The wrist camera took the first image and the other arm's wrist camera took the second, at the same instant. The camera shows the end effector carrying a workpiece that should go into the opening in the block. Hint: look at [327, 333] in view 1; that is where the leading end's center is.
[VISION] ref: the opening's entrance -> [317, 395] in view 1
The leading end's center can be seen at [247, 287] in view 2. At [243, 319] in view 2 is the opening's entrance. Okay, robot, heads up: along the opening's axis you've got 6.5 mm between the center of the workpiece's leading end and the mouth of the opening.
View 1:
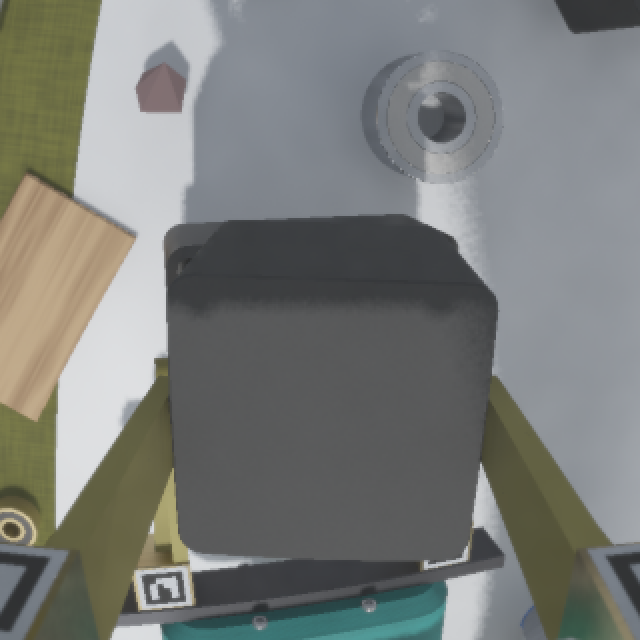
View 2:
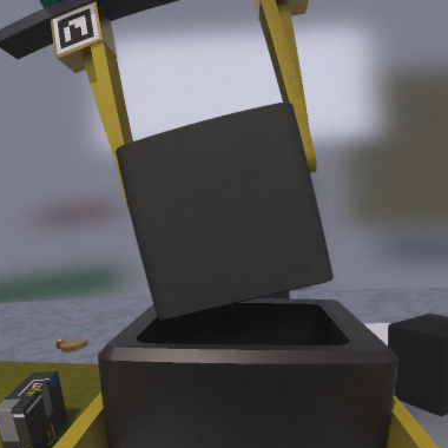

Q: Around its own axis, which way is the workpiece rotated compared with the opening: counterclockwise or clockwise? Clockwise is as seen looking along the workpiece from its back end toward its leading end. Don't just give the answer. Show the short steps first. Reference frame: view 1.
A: Across its leading end, its midline runs from [215, 329] to [439, 337]
Matched to the opening, that would run from [215, 333] to [439, 333]
So it's rolled about 2° clockwise
Answer: clockwise
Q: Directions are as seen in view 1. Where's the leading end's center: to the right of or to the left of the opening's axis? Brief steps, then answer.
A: Leading end at [327, 333], opening at [317, 395]
Gap along the axis ≈ 6.5 mm
Pushed straight in, it lands at [320, 324]
Its miss has a component of 4.2 px right
Scale that way ≈ 4.15 px/mm
Offset = 4.2 / 4.15 = 1.0 mm
Answer: right
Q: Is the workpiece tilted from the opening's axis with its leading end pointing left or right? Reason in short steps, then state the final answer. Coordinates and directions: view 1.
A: Leading end at [327, 333]
30 mm back along its center line: [327, 385]
If it were straight, that would be at [368, 385]
The difference has a component of 39.2 px left
At about 5.26 px/mm, that's 39.2 / 5.26 = 7.5 mm
Its back end leans asin(7.5 / 30) = 14° that way, so its leading end points right
Answer: right
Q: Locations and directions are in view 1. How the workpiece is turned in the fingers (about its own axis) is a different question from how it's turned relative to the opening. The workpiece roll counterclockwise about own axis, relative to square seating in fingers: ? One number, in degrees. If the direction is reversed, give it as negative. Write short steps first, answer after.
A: Across its leading end, its midline runs from [215, 329] to [439, 337]
Square in the fingers, that would run from [215, 333] to [439, 333]
So it's rolled about 2° clockwise
Answer: -2
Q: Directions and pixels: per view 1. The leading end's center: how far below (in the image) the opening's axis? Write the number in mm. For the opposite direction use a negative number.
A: -17.7
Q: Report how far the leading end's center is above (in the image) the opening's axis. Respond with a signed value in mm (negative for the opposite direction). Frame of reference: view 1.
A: 17.7
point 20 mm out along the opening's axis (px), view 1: [339, 431]
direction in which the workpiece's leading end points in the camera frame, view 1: [-0.02, -0.25, 0.97]
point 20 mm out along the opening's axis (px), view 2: [244, 249]
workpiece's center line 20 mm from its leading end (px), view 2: [232, 227]
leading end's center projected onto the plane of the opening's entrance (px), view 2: [247, 307]
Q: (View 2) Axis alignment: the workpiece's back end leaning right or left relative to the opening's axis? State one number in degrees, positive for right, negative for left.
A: -14
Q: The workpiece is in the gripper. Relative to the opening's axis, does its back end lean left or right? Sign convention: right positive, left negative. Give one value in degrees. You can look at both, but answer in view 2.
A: -14
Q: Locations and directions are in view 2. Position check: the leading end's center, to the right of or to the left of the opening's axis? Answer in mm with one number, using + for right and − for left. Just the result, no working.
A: 1.1
